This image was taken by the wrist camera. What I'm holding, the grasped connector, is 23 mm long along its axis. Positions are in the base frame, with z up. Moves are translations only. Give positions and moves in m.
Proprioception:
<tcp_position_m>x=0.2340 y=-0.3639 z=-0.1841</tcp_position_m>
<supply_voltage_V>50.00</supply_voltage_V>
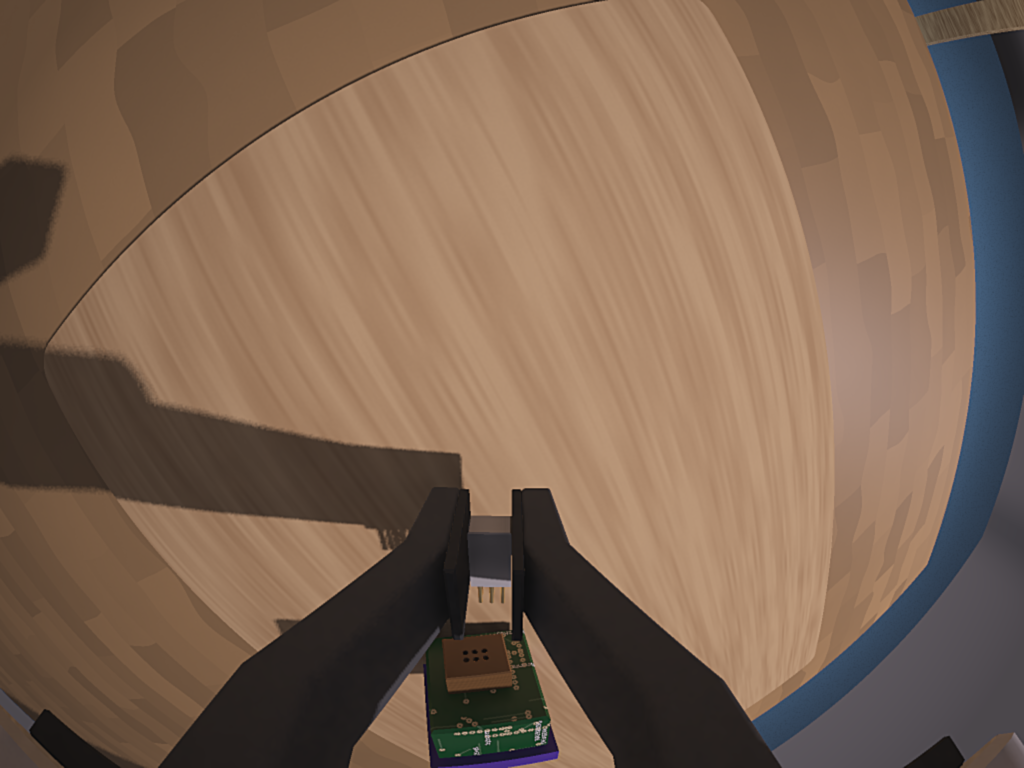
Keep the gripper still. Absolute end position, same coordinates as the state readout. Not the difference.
x=0.2340 y=-0.3639 z=-0.1841
